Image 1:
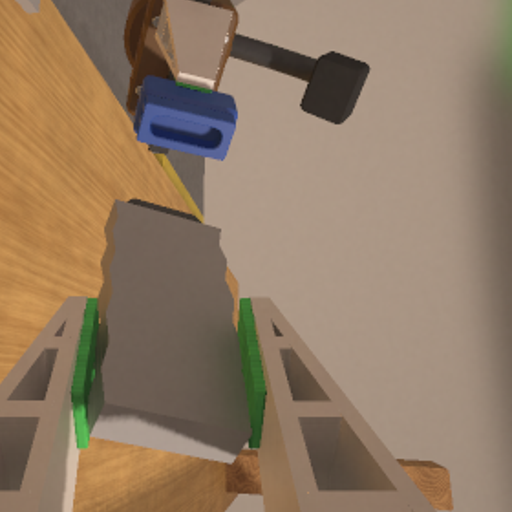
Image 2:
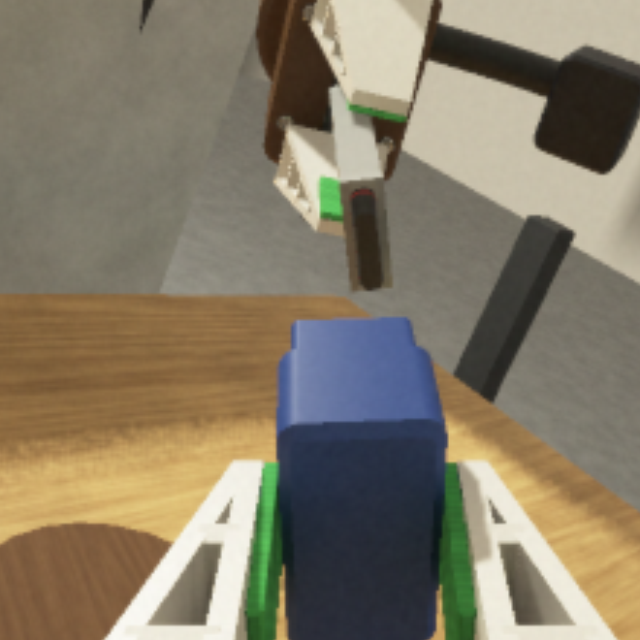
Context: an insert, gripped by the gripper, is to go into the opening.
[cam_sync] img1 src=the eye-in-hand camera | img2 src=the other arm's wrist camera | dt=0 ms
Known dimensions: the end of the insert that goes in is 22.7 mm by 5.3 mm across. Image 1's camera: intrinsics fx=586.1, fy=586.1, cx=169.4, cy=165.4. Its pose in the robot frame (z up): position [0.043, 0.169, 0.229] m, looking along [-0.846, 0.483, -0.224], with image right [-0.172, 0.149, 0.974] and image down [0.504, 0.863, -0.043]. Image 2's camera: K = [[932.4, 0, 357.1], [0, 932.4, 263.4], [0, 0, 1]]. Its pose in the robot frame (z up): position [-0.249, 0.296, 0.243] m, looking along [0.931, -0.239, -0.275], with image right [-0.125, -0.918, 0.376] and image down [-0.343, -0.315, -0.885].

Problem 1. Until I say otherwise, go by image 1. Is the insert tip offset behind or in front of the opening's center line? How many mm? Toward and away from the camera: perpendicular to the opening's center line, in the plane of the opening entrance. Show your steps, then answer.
Image 1: tip at [162, 213], opening at [186, 132]
Image 2: tip at [369, 253], opening at [351, 418]
Let g be the gap along the axis, d the offset away from image 1's camera, and s the offset to the right in image 1
s ≈ -7.5 mm
In image 1 it looks 19.6 mm out along the axis: 0.44 g + 0.9 d + 0.04 s = 19.6
In image 2 it looks 32.4 mm out along the axis: 0.63 g + 0.26 d + 0.73 s = 32.4
Solving: g = 63.9 mm, d = -9.1 mm
Answer: 9.1 mm in front
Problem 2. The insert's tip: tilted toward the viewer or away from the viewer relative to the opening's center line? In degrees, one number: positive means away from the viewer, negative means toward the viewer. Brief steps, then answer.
If it were straight, the insert would be seen about 34° from end-on
It's seen about 35° from end-on
Its rear end leans 35 - 34 = 1° away from the viewer, so its tip points toward the viewer
Answer: -1
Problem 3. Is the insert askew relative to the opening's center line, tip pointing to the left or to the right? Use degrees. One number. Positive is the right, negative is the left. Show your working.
Tip at [162, 213]
50 mm back along its center line: [169, 376]
If it were straight, that would be at [158, 373]
The difference has a component of 9.9 px to the right
At about 5.72 px/mm, that's 9.9 / 5.72 = 1.7 mm
Its rear end leans asin(1.7 / 50) = 2° that way, so its tip points to the left
Answer: -2
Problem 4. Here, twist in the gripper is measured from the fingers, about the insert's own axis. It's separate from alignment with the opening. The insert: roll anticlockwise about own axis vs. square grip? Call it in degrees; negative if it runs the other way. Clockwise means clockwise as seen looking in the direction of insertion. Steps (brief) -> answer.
Across its tip, its midline runs from [127, 203] to [195, 222]
Square in the fingers, that would run from [125, 213] to [198, 212]
So it's rolled about 20° clockwise
Answer: -20
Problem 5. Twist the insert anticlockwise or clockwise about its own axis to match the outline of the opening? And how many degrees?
5 degrees anticlockwise
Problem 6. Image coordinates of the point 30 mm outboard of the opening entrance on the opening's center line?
[188, 175]
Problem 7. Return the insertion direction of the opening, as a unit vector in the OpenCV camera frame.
[0.00, -0.49, 0.87]
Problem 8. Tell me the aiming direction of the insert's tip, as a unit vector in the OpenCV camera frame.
[-0.04, -0.50, 0.86]
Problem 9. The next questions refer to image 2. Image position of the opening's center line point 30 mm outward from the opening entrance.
[342, 302]
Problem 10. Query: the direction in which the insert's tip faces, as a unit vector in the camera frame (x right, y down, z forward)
[0.06, 0.52, -0.85]
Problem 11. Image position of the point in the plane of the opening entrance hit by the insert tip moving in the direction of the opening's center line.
[399, 470]
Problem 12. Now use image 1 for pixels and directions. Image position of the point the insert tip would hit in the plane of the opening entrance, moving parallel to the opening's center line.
[164, 109]
